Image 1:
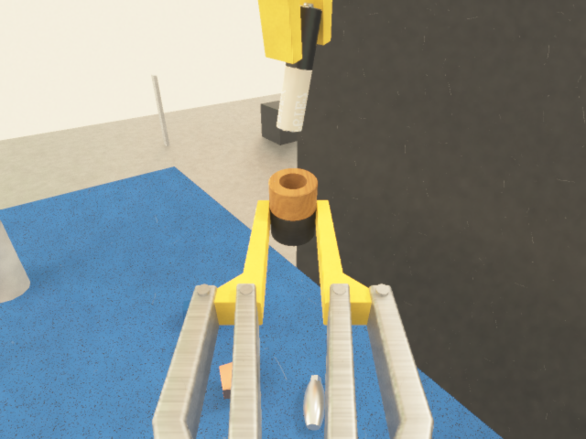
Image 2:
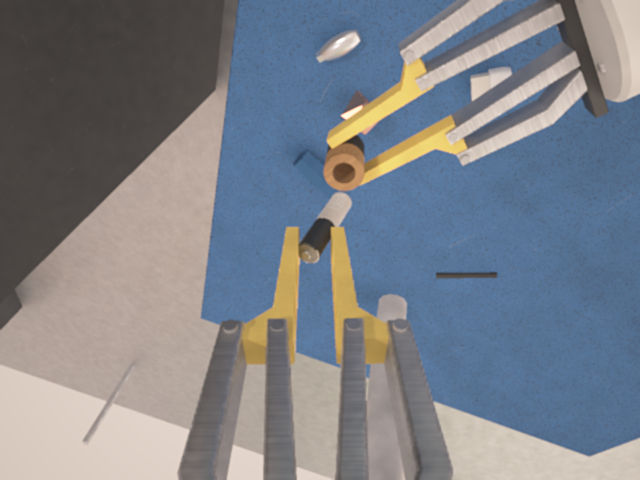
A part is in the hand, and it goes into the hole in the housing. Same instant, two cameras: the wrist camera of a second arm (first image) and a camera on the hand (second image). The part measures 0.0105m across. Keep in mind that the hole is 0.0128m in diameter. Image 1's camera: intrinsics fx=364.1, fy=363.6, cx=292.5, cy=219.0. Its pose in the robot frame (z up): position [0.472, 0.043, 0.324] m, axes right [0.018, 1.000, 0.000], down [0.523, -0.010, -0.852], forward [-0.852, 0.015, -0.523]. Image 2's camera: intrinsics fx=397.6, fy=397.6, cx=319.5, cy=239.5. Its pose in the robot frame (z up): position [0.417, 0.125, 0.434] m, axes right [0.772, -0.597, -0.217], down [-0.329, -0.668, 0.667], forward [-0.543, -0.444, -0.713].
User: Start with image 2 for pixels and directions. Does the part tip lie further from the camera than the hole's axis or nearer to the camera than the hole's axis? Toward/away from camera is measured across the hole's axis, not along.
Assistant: further
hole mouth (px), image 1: [293, 181]
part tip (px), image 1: [289, 128]
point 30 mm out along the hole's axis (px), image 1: [293, 119]
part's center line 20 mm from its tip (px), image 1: [297, 77]
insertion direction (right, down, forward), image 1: [0.00, 0.76, 0.65]
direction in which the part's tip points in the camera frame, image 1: [-0.16, 0.88, 0.45]
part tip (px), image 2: [341, 201]
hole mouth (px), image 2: [343, 173]
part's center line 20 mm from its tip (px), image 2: [327, 222]
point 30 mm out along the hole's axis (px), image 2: [341, 202]
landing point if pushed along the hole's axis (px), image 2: [343, 176]
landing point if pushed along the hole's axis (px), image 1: [289, 179]

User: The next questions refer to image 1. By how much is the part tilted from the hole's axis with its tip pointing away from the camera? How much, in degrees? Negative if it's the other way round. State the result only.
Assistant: -14
